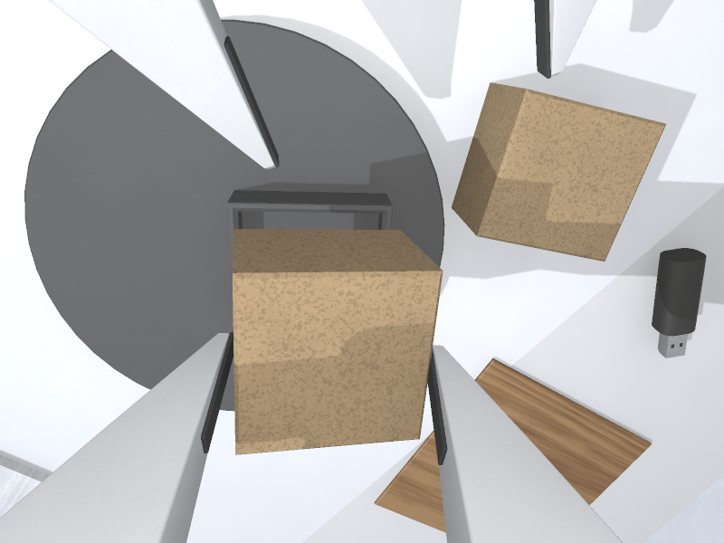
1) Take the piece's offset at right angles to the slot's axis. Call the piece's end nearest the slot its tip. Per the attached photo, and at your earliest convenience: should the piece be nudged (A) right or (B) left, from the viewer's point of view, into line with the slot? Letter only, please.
B

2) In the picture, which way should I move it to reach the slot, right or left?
left

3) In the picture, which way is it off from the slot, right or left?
right

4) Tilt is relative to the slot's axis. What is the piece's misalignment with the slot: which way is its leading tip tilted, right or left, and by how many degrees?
Left, 8 degrees

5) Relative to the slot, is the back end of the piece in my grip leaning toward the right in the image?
Yes

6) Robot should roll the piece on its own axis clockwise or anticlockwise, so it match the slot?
anticlockwise

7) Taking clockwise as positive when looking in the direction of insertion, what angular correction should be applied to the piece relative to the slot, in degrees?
-2°

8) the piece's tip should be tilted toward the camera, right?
yes

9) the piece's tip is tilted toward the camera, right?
no

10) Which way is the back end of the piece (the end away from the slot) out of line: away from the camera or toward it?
Toward it

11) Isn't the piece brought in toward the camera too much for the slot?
Yes

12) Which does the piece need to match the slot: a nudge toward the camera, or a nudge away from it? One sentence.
It needs a nudge away from the camera.
